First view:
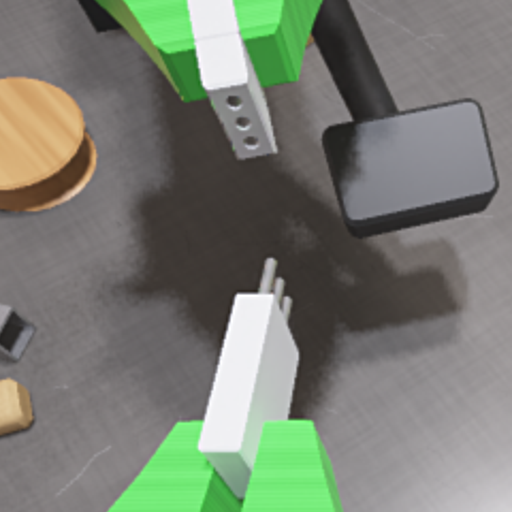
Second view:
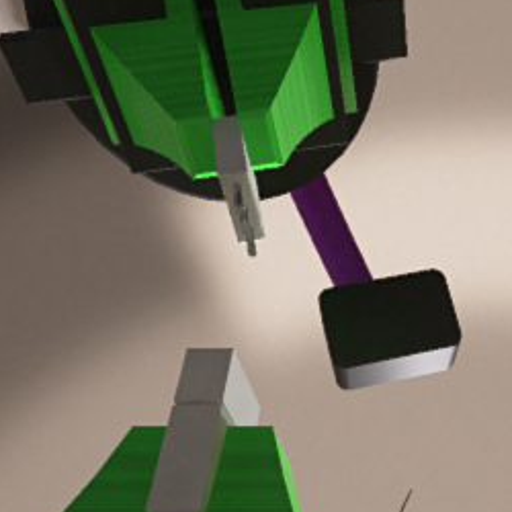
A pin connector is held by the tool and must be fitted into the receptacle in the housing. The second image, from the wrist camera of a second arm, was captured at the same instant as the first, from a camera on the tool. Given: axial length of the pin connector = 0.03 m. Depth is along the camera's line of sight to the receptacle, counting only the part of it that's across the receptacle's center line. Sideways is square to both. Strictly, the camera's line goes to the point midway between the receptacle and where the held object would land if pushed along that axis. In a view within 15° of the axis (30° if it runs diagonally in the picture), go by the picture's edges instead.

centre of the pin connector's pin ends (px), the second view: (246,232)
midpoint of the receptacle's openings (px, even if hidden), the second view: (226,377)
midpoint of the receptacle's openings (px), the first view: (243,123)
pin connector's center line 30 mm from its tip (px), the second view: (234,150)
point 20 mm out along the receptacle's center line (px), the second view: (248,272)
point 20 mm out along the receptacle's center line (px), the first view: (265,236)
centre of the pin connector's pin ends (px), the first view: (279,281)

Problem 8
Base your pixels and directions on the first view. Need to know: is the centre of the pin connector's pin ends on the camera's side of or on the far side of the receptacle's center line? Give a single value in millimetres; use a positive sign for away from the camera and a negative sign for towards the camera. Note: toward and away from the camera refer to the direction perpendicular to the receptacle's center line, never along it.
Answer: 3.5

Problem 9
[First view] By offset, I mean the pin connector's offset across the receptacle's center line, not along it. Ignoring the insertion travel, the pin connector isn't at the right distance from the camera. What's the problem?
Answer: It's too far from the camera.
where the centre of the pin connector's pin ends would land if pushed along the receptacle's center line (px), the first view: (251,142)
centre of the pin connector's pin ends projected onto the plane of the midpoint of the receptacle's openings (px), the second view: (217,360)

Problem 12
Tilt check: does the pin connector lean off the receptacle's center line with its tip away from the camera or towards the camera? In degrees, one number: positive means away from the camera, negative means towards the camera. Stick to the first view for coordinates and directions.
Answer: 8

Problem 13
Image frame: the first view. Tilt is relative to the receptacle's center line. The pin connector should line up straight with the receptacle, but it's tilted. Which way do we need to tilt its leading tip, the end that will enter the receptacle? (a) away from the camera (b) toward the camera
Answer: b
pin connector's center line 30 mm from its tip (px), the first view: (238,473)

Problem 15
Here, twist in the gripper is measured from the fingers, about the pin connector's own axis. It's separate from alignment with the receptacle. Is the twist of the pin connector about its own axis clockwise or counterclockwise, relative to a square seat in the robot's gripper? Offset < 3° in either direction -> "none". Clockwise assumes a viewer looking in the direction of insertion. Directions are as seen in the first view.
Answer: none
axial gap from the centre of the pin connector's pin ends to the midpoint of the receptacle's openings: 24.8 mm

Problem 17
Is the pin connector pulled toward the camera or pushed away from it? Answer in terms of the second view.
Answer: pulled

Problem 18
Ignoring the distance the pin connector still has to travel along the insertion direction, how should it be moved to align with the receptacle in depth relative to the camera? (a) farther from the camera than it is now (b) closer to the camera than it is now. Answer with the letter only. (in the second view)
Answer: a

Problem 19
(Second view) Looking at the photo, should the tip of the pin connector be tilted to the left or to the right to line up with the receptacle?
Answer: To the left.

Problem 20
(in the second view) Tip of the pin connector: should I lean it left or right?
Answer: Left.
